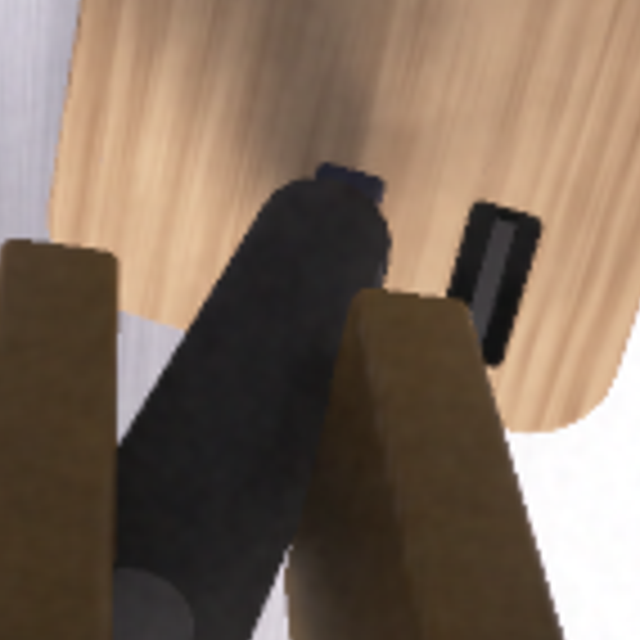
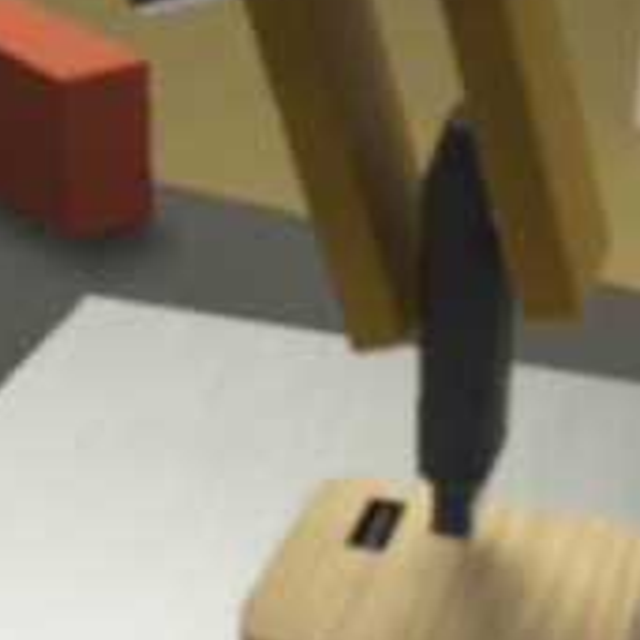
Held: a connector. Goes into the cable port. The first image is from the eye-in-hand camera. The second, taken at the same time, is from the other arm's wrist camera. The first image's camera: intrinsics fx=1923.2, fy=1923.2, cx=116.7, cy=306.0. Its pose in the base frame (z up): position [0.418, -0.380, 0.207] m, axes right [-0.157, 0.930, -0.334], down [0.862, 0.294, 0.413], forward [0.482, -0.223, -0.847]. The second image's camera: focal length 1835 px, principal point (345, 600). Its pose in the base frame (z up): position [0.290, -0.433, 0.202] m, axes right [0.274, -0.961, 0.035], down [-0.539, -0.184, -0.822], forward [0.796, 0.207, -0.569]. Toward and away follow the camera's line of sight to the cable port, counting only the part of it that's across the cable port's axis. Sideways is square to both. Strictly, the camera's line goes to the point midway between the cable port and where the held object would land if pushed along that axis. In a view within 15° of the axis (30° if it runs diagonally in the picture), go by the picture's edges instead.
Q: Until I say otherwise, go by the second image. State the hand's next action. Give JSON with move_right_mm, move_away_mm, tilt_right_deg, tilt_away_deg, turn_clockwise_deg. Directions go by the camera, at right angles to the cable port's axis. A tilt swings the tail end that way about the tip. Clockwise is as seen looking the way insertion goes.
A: {"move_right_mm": -10.1, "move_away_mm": 4.2, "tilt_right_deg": 2, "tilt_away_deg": -1, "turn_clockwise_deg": 0}
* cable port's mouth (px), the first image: (486, 286)
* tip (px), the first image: (335, 245)
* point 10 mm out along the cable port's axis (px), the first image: (461, 345)
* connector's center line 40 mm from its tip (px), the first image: (183, 550)
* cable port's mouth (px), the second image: (376, 523)
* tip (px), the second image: (459, 513)
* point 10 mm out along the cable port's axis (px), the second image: (380, 454)
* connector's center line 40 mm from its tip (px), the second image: (472, 201)
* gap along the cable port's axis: 4.8 mm
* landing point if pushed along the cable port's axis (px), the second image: (456, 547)
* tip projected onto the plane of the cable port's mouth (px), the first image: (350, 220)
